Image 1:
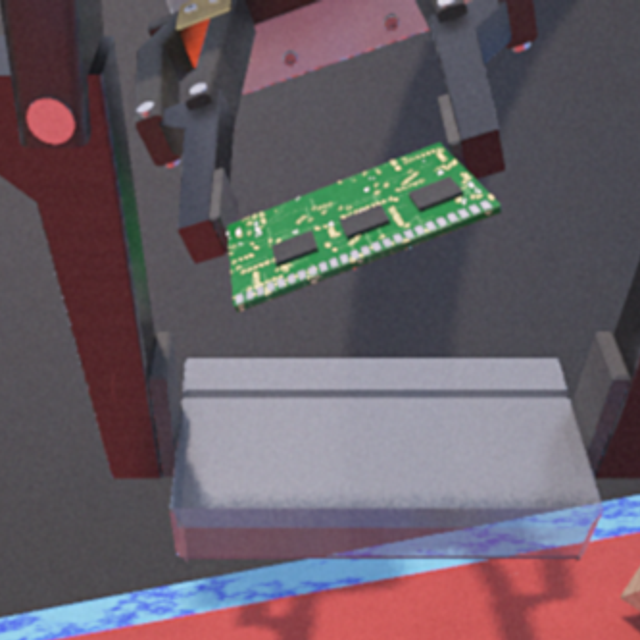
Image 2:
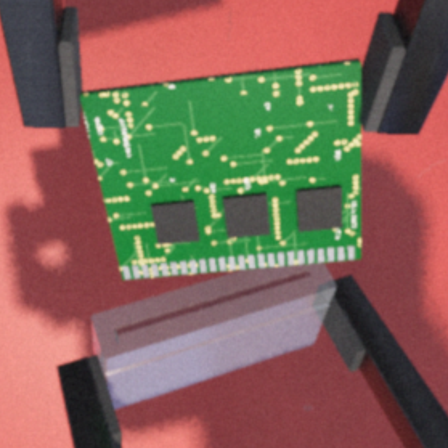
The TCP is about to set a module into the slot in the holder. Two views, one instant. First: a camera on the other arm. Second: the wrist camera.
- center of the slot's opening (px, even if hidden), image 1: [369, 384]
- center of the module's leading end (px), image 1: [365, 260]
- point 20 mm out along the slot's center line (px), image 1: [362, 305]
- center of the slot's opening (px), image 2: [215, 300]
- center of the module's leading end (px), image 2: [239, 267]
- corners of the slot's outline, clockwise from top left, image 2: [115, 327], [306, 269], [310, 275], [118, 334]
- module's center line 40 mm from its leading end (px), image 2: [220, 106]
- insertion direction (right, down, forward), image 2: [0.00, 0.70, 0.71]
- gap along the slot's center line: 25 mm
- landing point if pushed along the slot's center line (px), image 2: [228, 324]
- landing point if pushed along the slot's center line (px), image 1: [375, 354]
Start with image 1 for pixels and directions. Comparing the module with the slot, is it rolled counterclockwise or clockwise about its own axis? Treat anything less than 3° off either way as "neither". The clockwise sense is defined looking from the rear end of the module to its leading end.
clockwise
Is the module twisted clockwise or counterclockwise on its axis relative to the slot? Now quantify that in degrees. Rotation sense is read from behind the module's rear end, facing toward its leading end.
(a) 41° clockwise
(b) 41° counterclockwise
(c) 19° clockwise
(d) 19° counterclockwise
c
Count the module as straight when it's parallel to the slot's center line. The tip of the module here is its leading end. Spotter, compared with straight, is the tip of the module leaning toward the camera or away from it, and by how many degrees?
Toward the camera, 16°
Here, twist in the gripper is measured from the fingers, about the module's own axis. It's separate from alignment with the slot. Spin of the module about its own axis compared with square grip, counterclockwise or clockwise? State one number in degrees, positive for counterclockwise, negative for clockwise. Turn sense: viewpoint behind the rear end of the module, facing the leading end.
-1
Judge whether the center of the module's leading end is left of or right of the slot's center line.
right
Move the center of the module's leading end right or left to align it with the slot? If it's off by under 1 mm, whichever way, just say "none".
left
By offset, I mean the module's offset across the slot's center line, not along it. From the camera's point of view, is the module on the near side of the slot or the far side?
The near side.
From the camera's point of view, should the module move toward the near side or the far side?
Toward the far side.
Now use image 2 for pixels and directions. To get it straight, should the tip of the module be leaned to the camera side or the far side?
Lean it 12° to the far side.
